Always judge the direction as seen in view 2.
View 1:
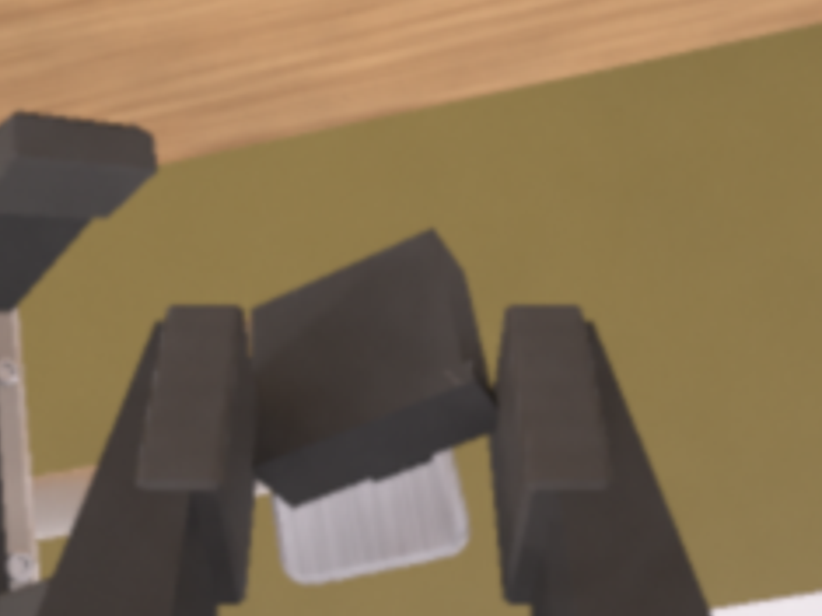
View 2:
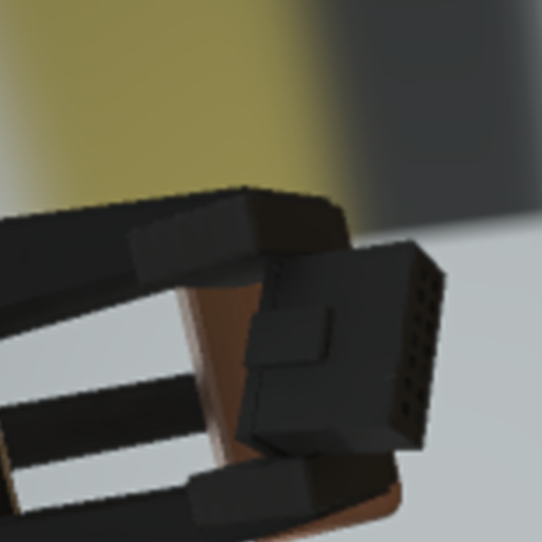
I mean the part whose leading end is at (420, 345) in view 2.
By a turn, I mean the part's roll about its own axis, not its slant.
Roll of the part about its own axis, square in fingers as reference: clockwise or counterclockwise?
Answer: Clockwise
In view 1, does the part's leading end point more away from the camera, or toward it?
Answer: Away
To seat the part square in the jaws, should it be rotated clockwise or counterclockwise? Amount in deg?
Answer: Counterclockwise, 28°
